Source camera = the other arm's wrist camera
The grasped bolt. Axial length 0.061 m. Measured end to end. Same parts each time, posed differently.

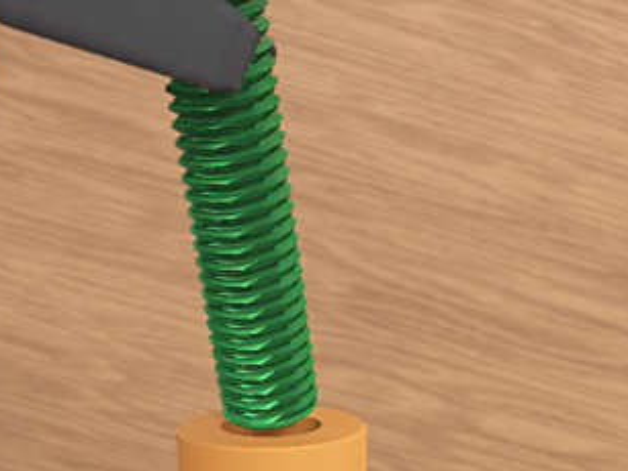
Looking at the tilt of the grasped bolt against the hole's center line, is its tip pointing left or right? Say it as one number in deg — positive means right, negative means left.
7
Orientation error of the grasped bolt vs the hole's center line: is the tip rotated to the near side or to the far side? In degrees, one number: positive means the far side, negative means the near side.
16
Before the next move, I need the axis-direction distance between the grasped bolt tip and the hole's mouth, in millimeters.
2.2

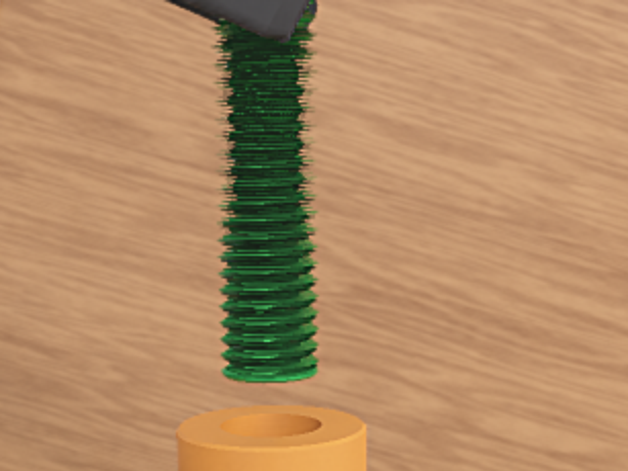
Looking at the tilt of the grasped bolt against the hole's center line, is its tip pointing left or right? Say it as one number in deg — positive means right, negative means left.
0
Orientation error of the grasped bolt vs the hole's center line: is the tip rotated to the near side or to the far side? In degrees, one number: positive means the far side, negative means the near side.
0
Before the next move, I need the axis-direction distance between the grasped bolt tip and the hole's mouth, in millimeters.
6.2

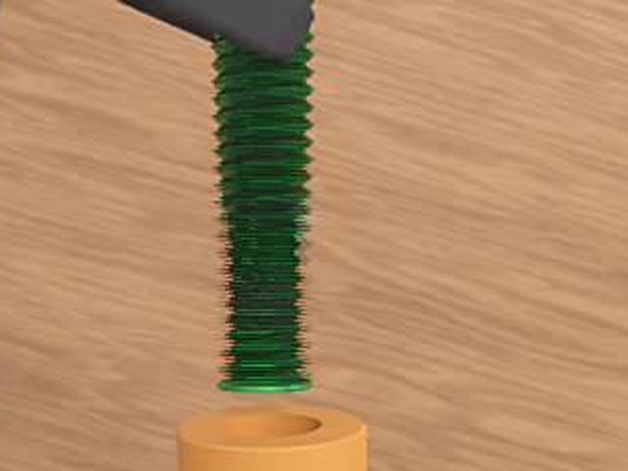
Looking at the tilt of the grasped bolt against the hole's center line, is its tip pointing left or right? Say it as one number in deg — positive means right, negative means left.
-1
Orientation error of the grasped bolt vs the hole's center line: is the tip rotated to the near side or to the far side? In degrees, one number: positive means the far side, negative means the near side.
-7
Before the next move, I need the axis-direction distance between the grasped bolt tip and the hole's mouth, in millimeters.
4.7

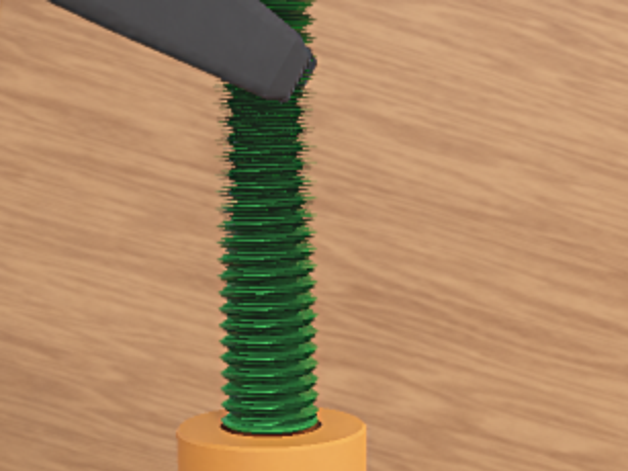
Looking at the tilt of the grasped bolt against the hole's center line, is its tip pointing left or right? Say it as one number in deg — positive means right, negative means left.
0
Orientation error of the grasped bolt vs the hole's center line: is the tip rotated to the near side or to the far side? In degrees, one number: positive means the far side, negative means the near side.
0
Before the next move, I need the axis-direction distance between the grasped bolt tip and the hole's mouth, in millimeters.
0.2

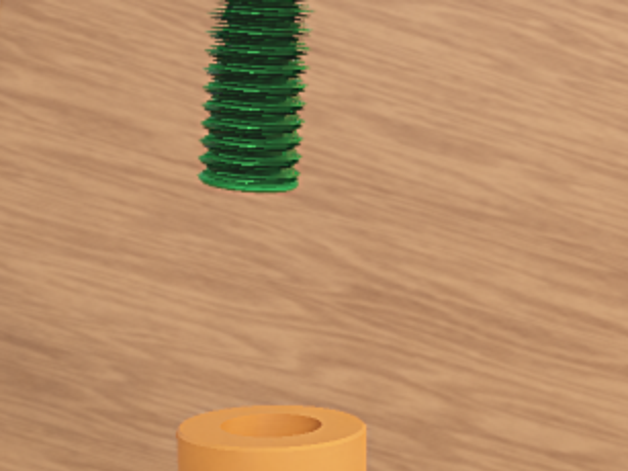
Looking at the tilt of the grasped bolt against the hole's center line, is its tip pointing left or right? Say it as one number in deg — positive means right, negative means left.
-6
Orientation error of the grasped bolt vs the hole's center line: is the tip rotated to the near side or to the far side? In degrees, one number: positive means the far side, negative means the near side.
8
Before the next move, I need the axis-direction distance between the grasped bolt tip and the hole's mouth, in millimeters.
28.4

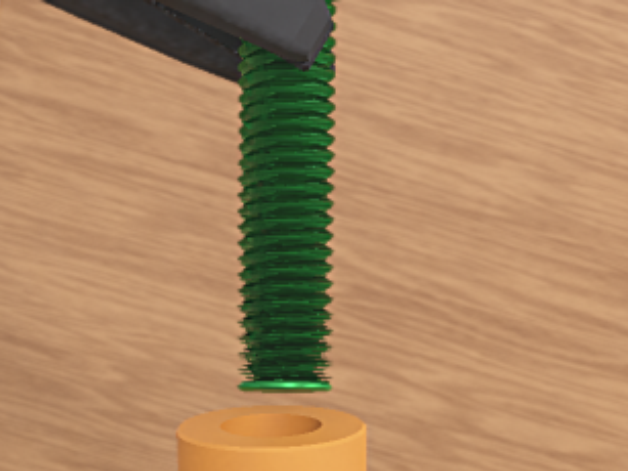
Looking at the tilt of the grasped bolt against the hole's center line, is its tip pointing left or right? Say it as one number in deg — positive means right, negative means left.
-1
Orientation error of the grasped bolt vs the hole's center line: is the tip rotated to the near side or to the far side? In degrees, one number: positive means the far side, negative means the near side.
-14
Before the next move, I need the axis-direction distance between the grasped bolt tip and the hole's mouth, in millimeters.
3.7
